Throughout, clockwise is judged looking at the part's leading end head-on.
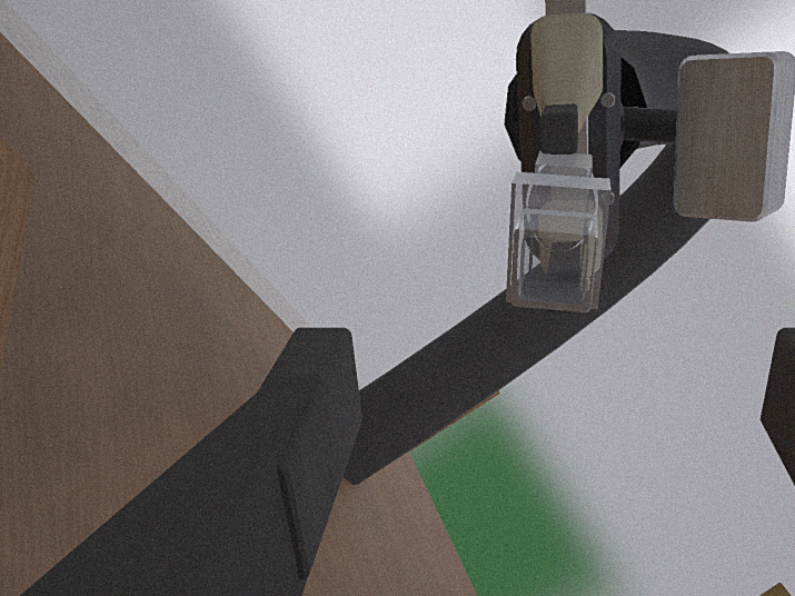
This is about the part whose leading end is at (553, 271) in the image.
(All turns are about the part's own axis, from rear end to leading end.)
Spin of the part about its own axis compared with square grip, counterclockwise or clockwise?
Clockwise
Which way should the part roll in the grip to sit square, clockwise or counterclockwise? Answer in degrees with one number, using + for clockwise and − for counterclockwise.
-6
